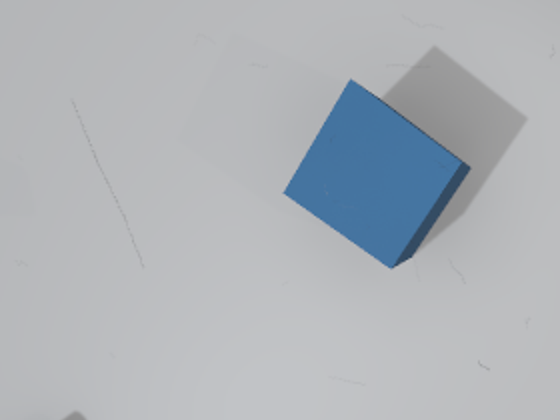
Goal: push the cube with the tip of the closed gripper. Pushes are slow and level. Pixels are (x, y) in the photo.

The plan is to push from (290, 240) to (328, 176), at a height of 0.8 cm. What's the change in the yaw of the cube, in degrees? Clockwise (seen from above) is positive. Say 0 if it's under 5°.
26
